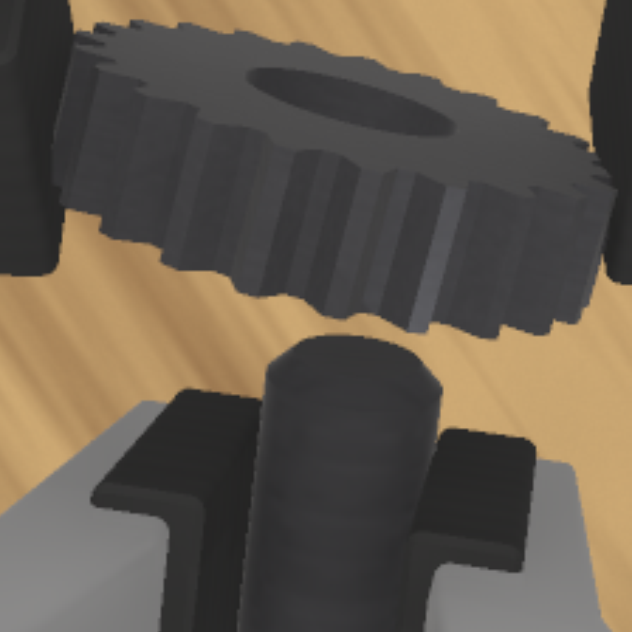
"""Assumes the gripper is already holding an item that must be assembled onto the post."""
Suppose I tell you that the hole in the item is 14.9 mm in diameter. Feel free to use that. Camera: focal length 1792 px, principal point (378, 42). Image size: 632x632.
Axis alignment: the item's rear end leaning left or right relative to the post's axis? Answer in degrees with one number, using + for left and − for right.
-8
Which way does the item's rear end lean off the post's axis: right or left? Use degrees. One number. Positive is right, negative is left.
8
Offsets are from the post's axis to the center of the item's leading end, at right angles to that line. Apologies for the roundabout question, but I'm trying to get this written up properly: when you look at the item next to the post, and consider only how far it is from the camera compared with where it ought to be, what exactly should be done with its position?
Move it farther from the camera
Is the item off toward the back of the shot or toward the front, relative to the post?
Toward the front
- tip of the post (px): (357, 355)
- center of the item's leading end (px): (318, 227)
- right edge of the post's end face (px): (421, 363)
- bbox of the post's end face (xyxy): [293, 334, 421, 378]
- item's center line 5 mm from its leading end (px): (336, 157)
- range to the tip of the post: 12.8 cm
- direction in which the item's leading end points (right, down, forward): [-0.25, 0.96, 0.15]
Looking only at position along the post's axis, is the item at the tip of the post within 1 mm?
no
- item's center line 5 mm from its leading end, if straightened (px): (326, 155)
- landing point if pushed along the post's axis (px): (302, 362)
